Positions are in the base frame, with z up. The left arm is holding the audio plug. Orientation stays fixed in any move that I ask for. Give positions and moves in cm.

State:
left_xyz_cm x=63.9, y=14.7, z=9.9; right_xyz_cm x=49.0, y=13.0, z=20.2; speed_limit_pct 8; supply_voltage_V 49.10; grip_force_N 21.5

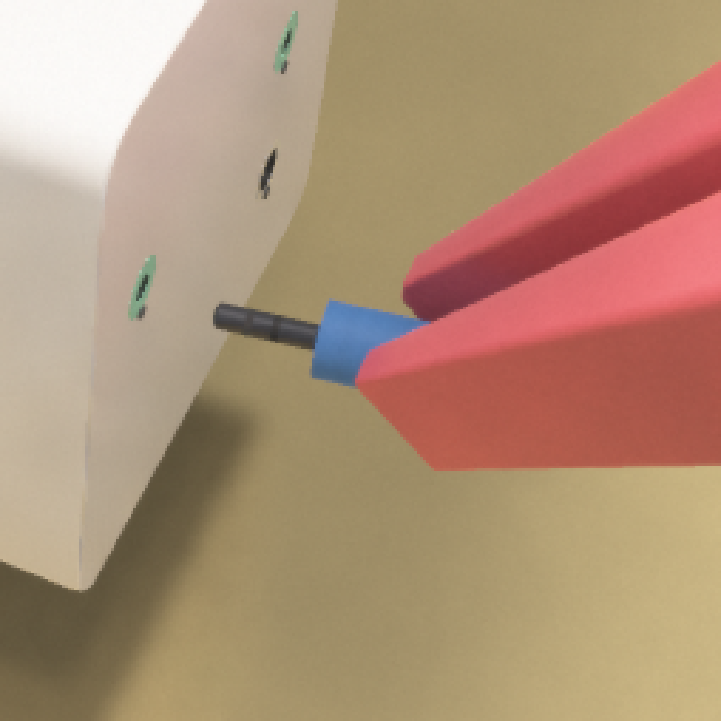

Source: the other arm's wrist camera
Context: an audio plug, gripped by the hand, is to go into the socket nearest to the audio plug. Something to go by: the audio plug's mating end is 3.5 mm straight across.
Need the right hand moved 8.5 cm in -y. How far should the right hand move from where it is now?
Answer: x=0.0, y=-8.5, z=0.0
